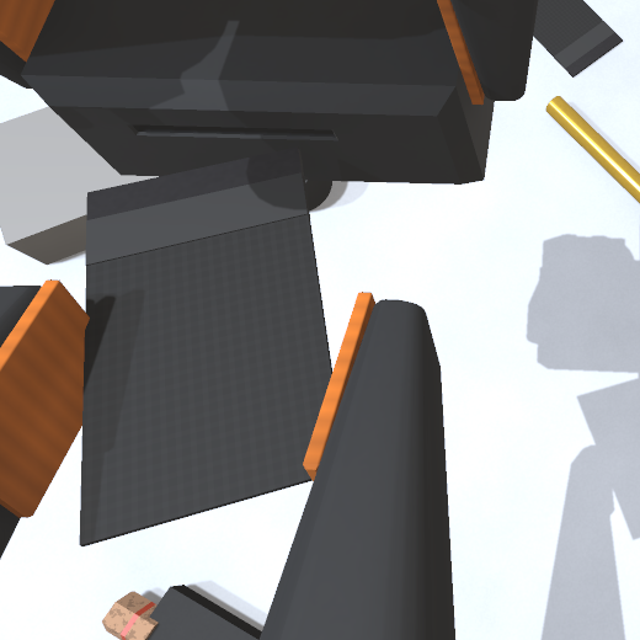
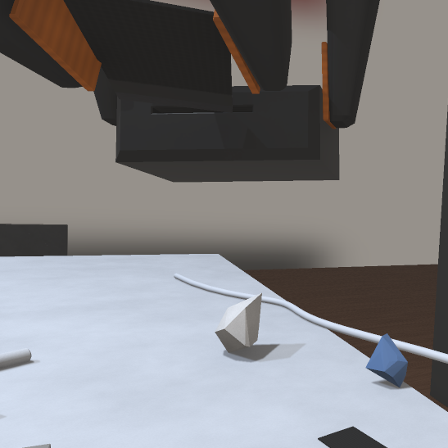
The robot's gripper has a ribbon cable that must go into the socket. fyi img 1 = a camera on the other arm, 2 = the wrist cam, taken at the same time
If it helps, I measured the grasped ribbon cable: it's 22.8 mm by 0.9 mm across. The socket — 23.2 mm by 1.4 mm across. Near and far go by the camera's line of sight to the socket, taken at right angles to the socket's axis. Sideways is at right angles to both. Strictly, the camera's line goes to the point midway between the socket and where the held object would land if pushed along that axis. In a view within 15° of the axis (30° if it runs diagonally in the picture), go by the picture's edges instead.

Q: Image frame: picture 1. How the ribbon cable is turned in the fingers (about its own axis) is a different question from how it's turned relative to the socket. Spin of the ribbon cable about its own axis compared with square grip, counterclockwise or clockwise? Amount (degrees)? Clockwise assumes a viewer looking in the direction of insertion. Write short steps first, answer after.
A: Across its tip, its midline runs from [90, 194] to [298, 149]
Square in the fingers, that would run from [89, 194] to [299, 150]
So it's rolled about 1° counterclockwise
Answer: 1° counterclockwise
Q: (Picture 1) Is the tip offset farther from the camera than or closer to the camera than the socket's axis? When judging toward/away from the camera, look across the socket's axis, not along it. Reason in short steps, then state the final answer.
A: Picture 1: tip at [196, 171], socket at [233, 132]
Picture 2: tip at [177, 104], socket at [202, 109]
Let g be the gap along the axis, d the offset away from picture 1's camera, and s the offset to the right in picture 1
s ≈ -2.3 mm
In picture 1 it looks 5.5 mm out along the axis: 0.85 g + 0.53 d + 0.01 s = 5.5
In picture 2 it looks 2.3 mm across the axis (down is positive): 1.0 d - 0.04 s = 2.3
Solving: g = 5.1 mm, d = 2.2 mm
Answer: farther
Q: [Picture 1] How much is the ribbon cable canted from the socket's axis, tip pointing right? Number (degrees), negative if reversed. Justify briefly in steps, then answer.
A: Tip at [196, 171]
30 mm back along its center line: [211, 406]
If it were straight, that would be at [115, 427]
The difference has a component of 84.3 px right
At about 11.9 px/mm, that's 84.3 / 11.9 = 7.1 mm
Its back end leans asin(7.1 / 30) = 14° that way, so its tip points left
Answer: -14
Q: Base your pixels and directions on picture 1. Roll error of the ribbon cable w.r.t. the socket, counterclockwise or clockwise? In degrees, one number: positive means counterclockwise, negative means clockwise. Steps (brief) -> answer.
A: Across its tip, its midline runs from [90, 194] to [298, 149]
Matched to the socket, that would run from [92, 196] to [297, 147]
So it's rolled about 2° clockwise
Answer: -2
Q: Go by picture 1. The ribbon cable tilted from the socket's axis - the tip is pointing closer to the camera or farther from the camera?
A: farther
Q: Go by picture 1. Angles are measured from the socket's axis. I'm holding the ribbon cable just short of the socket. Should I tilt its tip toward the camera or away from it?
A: Toward the camera.
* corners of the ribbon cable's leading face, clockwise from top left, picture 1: [87, 192], [297, 146], [300, 152], [92, 197]
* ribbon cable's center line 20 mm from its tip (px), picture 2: [165, 63]
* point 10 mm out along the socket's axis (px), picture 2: [181, 94]
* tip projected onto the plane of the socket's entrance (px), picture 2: [188, 111]
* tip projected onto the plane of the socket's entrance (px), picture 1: [208, 134]
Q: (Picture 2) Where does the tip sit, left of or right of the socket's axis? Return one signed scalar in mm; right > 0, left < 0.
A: -3.1
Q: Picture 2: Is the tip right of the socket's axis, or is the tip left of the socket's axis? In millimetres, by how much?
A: 3.1 mm left
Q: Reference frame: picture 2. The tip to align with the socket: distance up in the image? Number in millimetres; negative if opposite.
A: 0.5
